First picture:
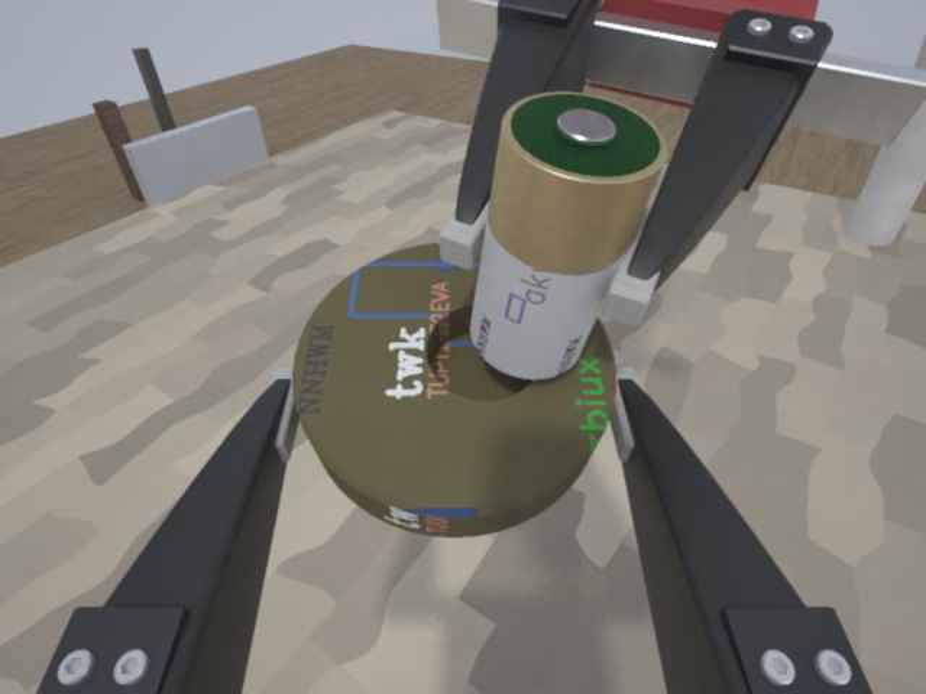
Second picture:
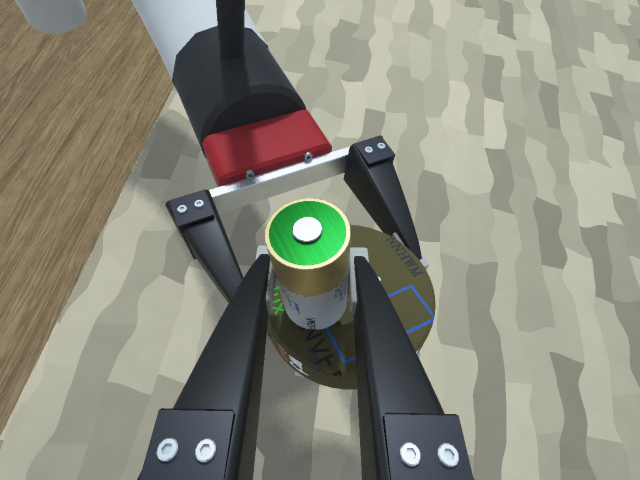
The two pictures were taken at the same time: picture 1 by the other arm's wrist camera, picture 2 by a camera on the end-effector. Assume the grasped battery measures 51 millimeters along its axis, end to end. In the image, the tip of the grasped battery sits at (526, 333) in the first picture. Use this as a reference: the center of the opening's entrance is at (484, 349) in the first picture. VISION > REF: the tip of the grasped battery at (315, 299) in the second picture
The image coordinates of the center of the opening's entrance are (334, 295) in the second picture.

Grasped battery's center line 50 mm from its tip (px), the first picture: (585, 131)
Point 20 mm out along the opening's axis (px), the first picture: (488, 295)
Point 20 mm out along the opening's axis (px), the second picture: (336, 270)
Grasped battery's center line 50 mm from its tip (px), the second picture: (307, 231)
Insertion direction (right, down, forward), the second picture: [0.01, 0.63, 0.78]
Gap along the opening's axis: 5.4 mm
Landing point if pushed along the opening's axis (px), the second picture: (315, 305)
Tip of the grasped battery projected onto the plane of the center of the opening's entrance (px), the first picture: (523, 346)
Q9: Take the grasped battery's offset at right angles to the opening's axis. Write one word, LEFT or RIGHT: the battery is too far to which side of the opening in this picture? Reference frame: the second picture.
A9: LEFT
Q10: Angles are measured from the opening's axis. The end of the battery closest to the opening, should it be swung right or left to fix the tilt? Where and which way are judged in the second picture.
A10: It should be swung left.
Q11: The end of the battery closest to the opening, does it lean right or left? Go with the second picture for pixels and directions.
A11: It leans right.
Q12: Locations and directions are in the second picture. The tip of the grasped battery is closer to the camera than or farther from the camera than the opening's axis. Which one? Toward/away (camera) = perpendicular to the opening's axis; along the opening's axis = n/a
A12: Closer
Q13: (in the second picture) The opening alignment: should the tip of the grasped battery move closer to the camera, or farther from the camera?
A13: Farther
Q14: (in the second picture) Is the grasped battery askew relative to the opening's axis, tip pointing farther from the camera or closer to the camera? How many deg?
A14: Farther, 5.1°
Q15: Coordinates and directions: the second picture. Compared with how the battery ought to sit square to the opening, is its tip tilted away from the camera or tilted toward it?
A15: Away from the camera
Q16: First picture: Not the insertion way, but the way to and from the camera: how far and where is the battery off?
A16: 2.4 mm too far from the camera
